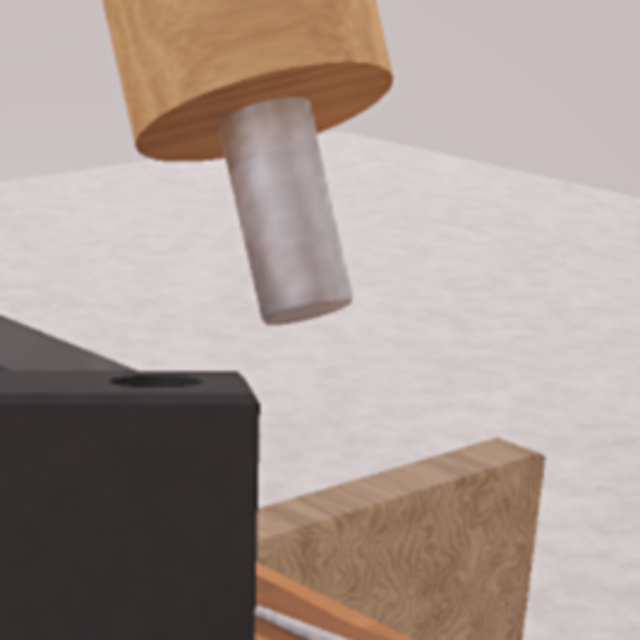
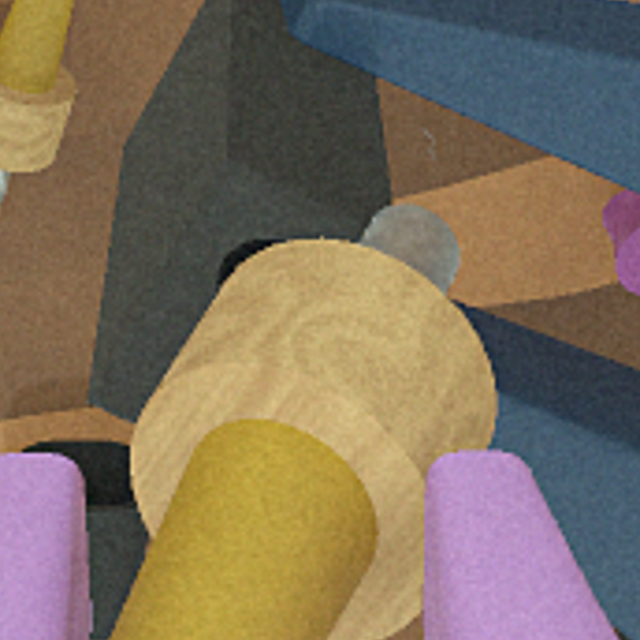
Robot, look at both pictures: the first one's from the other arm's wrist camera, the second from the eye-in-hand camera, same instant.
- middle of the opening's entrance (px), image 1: [156, 381]
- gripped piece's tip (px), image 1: [308, 312]
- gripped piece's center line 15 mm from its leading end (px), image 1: [268, 135]
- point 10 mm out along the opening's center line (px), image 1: [157, 263]
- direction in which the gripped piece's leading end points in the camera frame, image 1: [0.22, 0.98, -0.01]
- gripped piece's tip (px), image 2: [414, 245]
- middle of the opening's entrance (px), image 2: [265, 282]
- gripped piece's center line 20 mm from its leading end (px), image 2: [335, 400]
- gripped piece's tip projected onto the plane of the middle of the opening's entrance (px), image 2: [407, 203]
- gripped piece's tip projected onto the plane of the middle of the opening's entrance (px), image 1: [305, 392]

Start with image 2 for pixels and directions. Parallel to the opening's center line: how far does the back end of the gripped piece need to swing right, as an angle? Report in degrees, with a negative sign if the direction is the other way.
21

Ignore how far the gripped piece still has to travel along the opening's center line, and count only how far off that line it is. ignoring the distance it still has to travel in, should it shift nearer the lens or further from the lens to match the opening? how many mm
further from the lens, 6.7 mm

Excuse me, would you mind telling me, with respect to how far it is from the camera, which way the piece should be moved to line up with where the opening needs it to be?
Farther from the camera

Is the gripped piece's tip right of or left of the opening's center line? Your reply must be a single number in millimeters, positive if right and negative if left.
12.5

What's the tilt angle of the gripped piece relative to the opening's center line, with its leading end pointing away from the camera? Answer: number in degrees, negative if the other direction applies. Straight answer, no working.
-2
